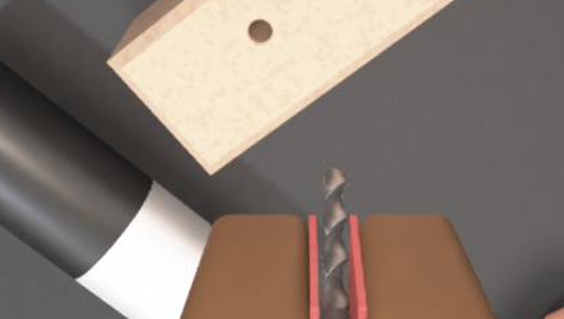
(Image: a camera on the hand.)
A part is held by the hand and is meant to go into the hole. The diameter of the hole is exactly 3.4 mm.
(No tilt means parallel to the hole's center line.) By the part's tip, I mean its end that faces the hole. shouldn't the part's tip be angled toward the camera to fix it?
no
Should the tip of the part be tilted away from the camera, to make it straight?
Yes
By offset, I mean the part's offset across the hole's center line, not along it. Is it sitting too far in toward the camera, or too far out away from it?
Too far out away from it
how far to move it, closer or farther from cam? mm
closer, 9.5 mm
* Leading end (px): (336, 175)
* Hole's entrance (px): (260, 31)
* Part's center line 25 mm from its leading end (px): (335, 305)
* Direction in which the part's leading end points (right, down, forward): [0.03, -0.46, 0.89]
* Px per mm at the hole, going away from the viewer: 6.9
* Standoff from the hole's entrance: 23.4 mm
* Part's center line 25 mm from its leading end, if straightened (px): (338, 292)
